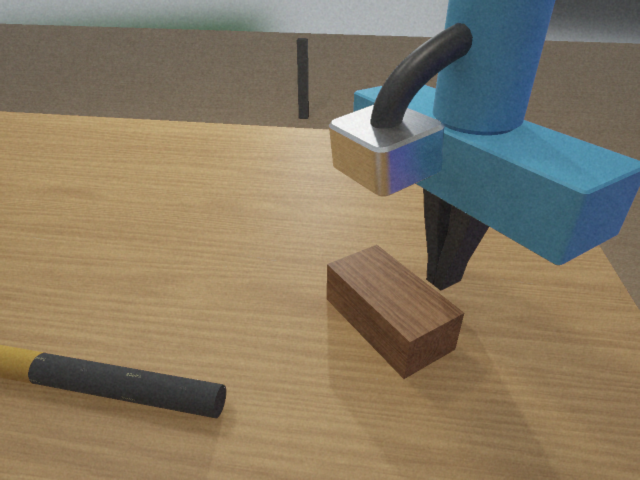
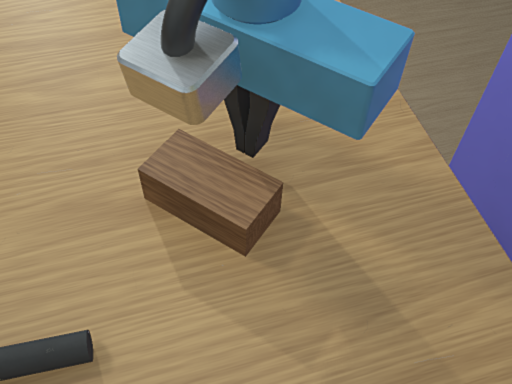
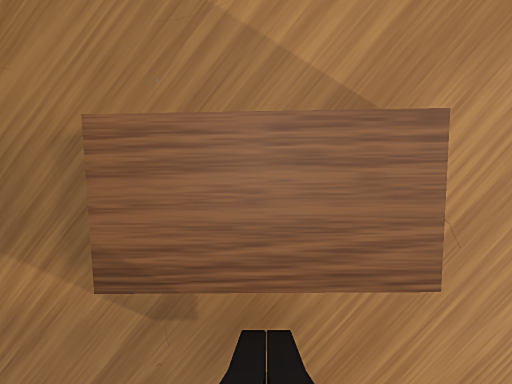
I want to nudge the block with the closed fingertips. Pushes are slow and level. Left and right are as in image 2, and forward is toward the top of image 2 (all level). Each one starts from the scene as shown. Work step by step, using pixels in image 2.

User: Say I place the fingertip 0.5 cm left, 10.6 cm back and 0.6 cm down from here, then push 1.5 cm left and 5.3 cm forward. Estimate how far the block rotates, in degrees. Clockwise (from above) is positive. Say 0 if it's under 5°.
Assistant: Center of mass: (211, 190)
Path: (241, 301) to (217, 219)
The line of the push goes through the center of mass.
The fingertip meets that side 48° from head-on, so it slides along it, and the force ends up right of the center of mass.
That turns it counterclockwise.
Answer: -11

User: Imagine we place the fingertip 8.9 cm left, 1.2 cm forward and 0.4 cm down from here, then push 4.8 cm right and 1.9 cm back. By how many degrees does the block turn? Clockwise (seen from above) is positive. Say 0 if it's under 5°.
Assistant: Center of mass: (211, 190)
Path: (116, 134) to (187, 157)
Looking along the push, its line passes 2.2 cm left of the center of mass.
Pushing on the left turns it clockwise.
Answer: 7

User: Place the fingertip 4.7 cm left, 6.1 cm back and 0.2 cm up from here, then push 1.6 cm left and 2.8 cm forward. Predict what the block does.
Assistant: Center of mass: (211, 190)
Path: (169, 221) to (148, 181)
Looking along the push, its line passes 3.1 cm left of the center of mass.
Pushing on the left turns it clockwise.
Answer: It slides, and turns clockwise by about 15° (seen from above).

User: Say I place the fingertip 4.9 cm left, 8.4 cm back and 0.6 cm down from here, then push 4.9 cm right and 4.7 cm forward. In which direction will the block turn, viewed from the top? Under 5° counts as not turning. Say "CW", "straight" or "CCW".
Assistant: Center of mass: (211, 190)
Path: (163, 264) to (252, 196)
Looking along the push, its line passes 1.7 cm right of the center of mass.
Pushing on the right turns it counterclockwise.
Answer: CCW

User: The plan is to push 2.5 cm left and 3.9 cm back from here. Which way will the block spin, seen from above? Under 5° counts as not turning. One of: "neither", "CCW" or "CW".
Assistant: Center of mass: (211, 190)
Path: (252, 144) to (209, 193)
The line of the push goes through the center of mass.
That leaves almost no lever to turn it.
Answer: neither

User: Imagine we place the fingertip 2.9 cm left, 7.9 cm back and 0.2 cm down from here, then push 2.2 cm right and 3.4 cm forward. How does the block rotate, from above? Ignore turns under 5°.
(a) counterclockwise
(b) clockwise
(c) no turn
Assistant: Center of mass: (211, 190)
Path: (199, 252) to (240, 202)
Looking along the push, its line passes 1.9 cm right of the center of mass.
Pushing on the right turns it counterclockwise.
Answer: a

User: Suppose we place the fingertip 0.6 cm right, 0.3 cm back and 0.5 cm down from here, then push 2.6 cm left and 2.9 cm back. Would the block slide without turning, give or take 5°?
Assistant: Center of mass: (211, 190)
Path: (262, 154) to (219, 189)
The line of the push goes through the center of mass.
That leaves almost no lever to turn it.
Answer: Yes.
